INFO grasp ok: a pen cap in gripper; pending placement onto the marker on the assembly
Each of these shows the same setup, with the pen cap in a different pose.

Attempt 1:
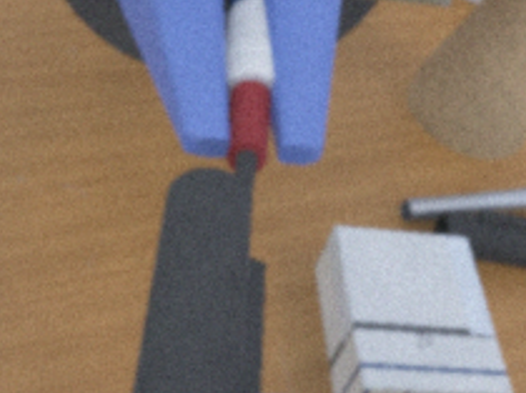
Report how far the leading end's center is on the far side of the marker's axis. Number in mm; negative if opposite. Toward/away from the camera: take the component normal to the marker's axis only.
-2
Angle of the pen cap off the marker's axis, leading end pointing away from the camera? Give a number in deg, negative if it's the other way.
0.0
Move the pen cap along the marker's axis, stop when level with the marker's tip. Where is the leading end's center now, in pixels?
(210, 195)

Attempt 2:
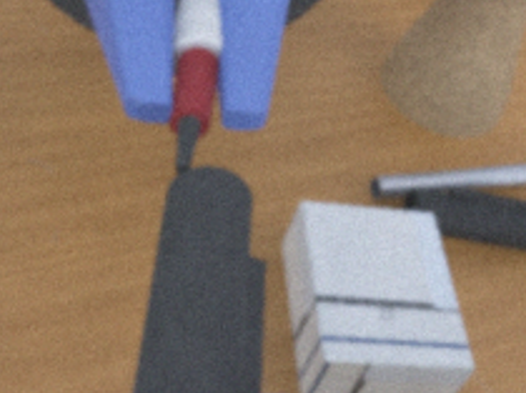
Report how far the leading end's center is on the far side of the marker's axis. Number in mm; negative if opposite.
+1
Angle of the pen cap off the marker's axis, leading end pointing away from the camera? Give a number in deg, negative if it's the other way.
0.0
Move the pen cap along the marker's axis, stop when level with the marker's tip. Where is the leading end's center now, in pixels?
(211, 181)

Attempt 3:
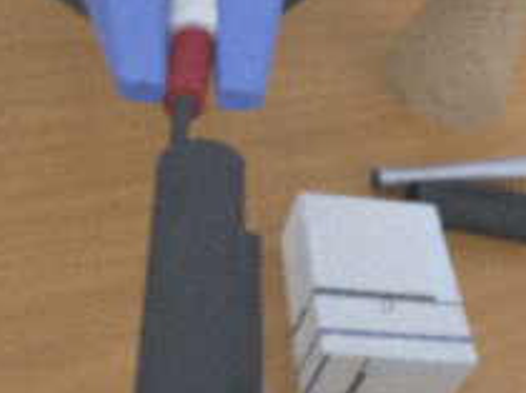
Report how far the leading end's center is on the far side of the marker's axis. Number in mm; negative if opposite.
+1
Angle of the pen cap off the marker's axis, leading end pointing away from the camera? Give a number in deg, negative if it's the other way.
-10.0
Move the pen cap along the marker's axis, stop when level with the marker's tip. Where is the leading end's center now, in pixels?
(202, 157)
